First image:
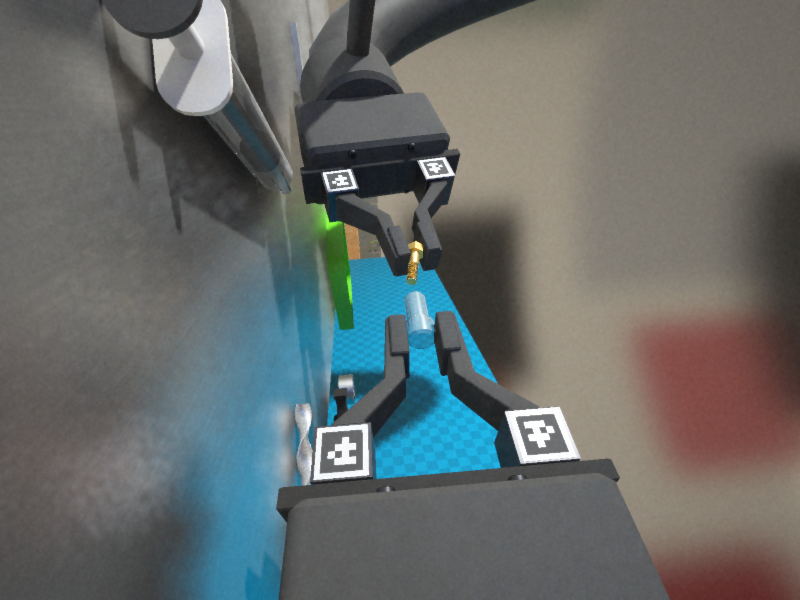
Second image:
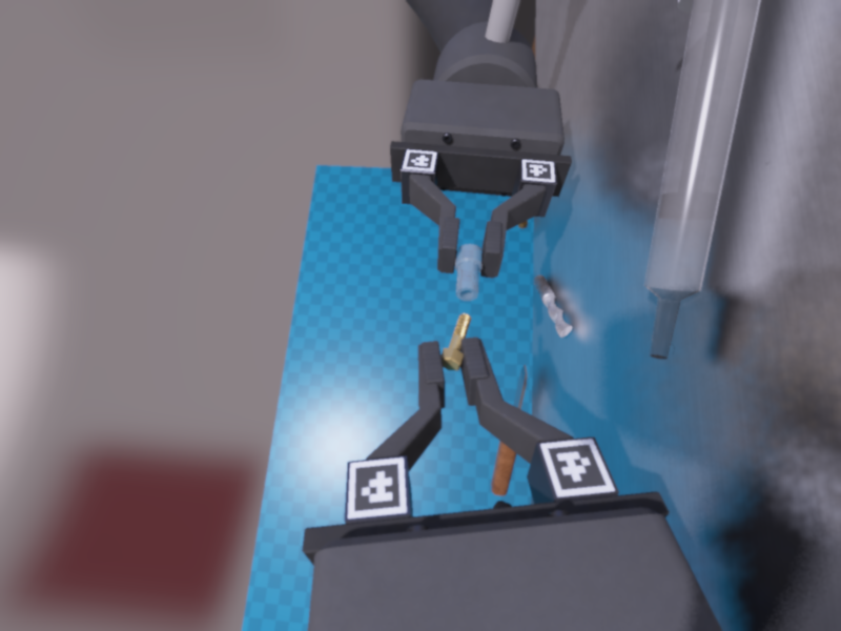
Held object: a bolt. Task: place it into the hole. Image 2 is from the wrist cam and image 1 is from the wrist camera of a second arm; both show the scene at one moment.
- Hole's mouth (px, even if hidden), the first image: [414, 299]
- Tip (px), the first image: [411, 281]
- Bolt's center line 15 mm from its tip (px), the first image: [414, 259]
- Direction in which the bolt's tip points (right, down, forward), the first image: [-0.12, 0.77, -0.63]
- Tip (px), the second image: [465, 317]
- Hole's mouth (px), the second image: [467, 294]
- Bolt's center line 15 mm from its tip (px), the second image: [455, 346]
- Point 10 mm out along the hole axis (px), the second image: [465, 314]
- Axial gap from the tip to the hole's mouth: 11.6 mm
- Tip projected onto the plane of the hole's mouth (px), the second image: [467, 294]
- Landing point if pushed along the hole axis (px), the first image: [414, 299]
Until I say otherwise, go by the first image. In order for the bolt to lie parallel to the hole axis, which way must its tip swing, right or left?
Right
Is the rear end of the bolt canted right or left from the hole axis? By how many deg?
13 degrees right
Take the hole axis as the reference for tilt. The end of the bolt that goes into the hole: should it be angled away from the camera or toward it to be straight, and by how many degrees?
Toward the camera, 3°
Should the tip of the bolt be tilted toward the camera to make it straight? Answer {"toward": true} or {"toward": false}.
{"toward": true}
